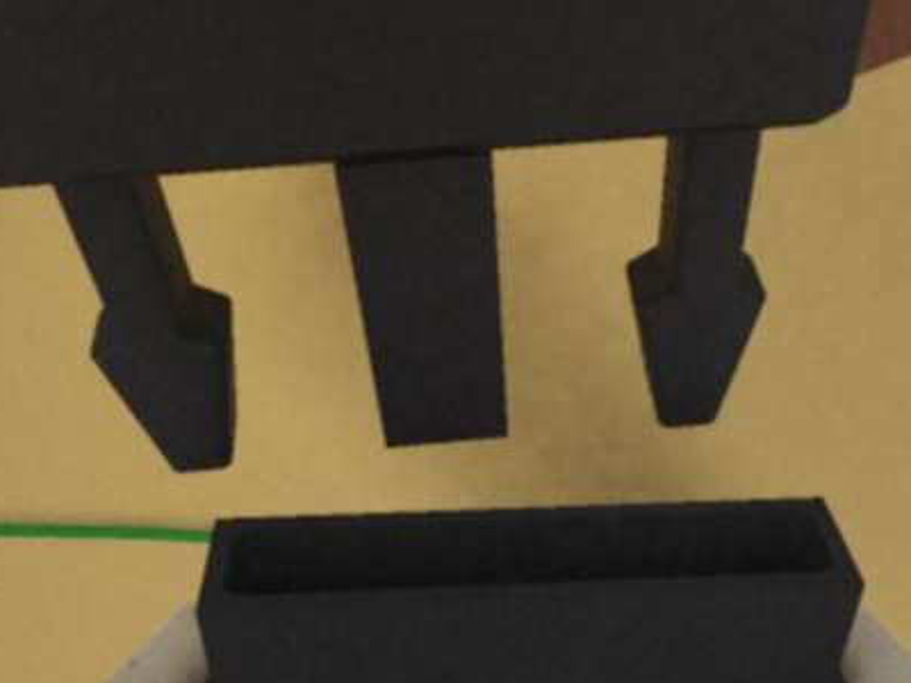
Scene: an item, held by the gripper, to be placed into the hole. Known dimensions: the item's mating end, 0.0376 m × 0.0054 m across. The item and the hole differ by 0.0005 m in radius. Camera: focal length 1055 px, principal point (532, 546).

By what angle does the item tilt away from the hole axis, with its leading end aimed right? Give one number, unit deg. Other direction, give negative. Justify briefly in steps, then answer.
Leading end at (445, 418)
20 mm back along its center line: (410, 121)
If it were straight, that would be at (435, 88)
The difference has a component of 21.8 px left
At about 20.25 px/mm, that's 21.8 / 20.25 = 1.1 mm
Its tail end leans asin(1.1 / 20) = 3° that way, so its leading end points right
So: 3
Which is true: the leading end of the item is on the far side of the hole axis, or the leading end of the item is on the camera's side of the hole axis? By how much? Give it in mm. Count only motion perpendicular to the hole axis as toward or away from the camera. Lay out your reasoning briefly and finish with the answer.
Leading end at (445, 418), hole at (532, 550)
Gap along the axis ≈ 7.0 mm
Pushed straight in, it lands at (448, 505)
Its miss has a component of 44.3 px away from the camera
Scale that way ≈ 9.65 px/mm
Offset = 44.3 / 9.65 = 4.6 mm
So: 4.6 mm to the far side
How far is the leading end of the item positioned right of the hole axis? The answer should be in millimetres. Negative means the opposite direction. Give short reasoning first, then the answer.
Leading end at (445, 418), hole at (532, 550)
Gap along the axis ≈ 7.0 mm
Pushed straight in, it lands at (448, 505)
Its miss has a component of 84.5 px left
Scale that way ≈ 15.19 px/mm
Offset = 84.5 / 15.19 = 5.6 mm
So: -5.6
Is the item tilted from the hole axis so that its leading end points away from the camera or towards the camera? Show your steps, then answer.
If it were straight, the item would be seen about 56° from end-on
It's seen about 46° from end-on
Its tail end leans 56 - 46 = 10° towards the camera, so its leading end points away from the camera
So: away
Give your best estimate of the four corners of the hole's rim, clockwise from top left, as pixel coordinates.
(233, 530), (810, 509), (838, 570), (220, 596)
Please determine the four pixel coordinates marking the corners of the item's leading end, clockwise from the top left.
(179, 413), (701, 366), (718, 423), (170, 474)
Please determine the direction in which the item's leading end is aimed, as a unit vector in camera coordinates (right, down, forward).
[0.02, 0.62, 0.78]
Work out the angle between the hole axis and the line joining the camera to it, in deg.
49
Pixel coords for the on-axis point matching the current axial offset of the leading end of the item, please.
(536, 461)
